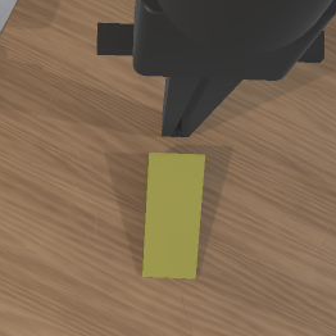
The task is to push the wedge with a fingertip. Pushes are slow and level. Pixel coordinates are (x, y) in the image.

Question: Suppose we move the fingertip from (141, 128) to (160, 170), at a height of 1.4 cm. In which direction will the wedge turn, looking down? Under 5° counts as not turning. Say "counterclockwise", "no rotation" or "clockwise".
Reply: no rotation
